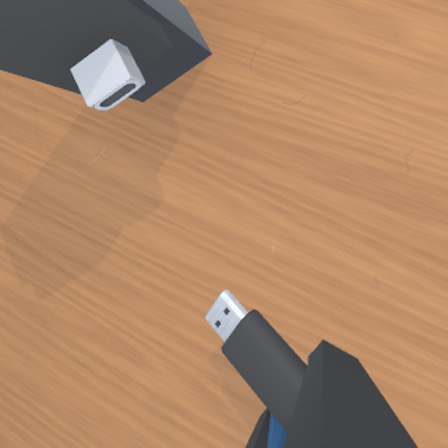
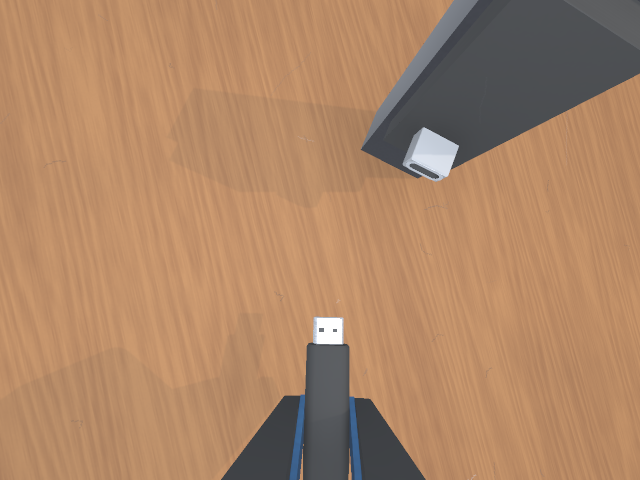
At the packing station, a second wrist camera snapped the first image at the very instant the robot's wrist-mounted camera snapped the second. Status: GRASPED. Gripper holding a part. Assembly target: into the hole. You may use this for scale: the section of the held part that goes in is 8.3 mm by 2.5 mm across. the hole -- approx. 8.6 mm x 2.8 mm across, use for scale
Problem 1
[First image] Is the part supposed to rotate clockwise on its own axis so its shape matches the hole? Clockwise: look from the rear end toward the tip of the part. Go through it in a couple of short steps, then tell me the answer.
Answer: Across its tip, its midline runs from [206, 316] to [225, 289]
Matched to the hole, that would run from [203, 318] to [228, 288]
So it's rolled about 13° counterclockwise
=> yes
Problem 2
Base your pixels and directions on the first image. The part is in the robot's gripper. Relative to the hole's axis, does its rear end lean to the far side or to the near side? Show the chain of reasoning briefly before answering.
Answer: If it were straight, the part would be seen about 92° from end-on
It's seen about 75° from end-on
Its rear end leans 92 - 75 = 17° to the near side, so its tip points to the far side
=> near side
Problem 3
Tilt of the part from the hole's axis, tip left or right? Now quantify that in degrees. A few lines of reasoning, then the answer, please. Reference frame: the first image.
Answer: Tip at [215, 303]
20 mm back along its center line: [283, 382]
If it were straight, that would be at [261, 397]
The difference has a component of 25.3 px right
At about 5.56 px/mm, that's 25.3 / 5.56 = 4.6 mm
Its rear end leans asin(4.6 / 20) = 13° that way, so its tip points left
=> left, 13°
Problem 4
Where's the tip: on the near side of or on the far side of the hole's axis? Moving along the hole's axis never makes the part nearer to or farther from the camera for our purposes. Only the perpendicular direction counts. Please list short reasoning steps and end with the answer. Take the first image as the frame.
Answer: The first image: tip at [215, 303], hole at [117, 95]
The second image: tip at [328, 317], hole at [424, 171]
Let g be the gap along the axis, d the offset away from the first image's camera, and s the offset to the right in the first image
s ≈ -0.7 mm
In the first image it looks 45.3 mm out along the axis: 0.87 g + 0.5 d = 45.3
In the second image it looks -9.9 mm across the axis (right is positive): -0.79 d + 0.62 s = -9.9
Solving: g = 45.2 mm, d = 12.0 mm
=> far side
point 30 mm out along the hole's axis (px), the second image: [383, 276]
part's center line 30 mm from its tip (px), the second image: [326, 441]
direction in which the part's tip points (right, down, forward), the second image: [0.03, -0.97, 0.22]
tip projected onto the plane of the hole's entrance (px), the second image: [386, 172]
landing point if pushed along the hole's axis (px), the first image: [126, 121]
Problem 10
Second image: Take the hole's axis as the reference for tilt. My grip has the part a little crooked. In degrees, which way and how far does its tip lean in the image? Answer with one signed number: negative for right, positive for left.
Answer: 22°
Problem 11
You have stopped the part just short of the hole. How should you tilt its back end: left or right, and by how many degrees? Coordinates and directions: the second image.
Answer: Left, 22°
